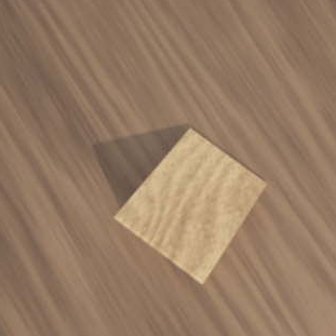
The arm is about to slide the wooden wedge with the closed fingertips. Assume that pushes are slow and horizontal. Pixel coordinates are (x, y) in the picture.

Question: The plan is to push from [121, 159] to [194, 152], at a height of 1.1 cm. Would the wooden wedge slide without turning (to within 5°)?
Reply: No
